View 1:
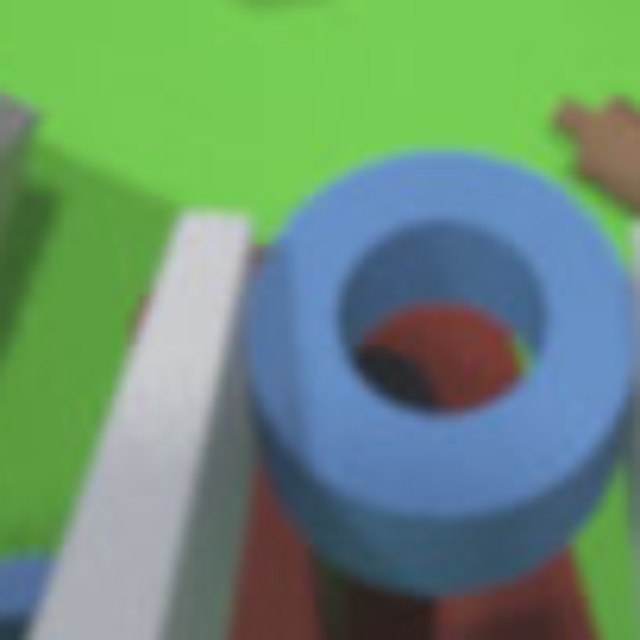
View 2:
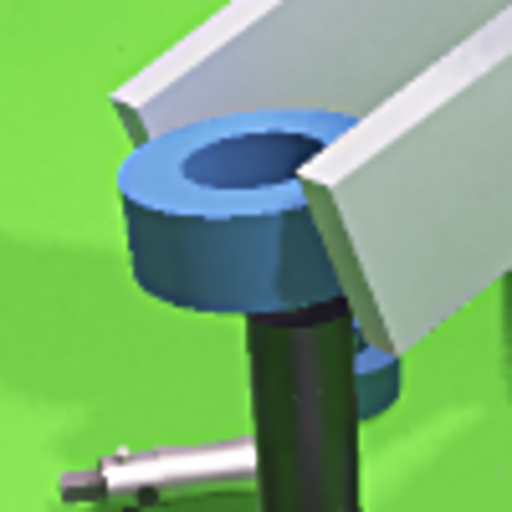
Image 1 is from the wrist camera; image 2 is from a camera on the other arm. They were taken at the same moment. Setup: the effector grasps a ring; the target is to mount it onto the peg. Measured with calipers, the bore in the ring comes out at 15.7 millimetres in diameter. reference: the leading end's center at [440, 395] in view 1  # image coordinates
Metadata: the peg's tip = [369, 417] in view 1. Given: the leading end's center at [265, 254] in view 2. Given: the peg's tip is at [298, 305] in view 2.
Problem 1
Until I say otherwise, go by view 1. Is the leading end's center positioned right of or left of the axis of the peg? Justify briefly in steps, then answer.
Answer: Leading end at [440, 395], peg at [369, 417]
Gap along the axis ≈ 4.1 mm
Pushed straight on, it lands at [440, 420]
Its miss has a component of 71.4 px right
Scale that way ≈ 12.5 px/mm
Offset = 71.4 / 12.5 = 5.7 mm
Final answer: right
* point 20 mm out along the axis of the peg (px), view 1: [363, 278]
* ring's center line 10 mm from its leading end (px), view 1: [442, 320]
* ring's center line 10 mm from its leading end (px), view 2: [255, 168]
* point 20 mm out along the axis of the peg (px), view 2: [287, 125]
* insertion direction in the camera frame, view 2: [0.07, 0.87, 0.48]
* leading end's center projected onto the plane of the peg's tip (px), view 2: [268, 289]
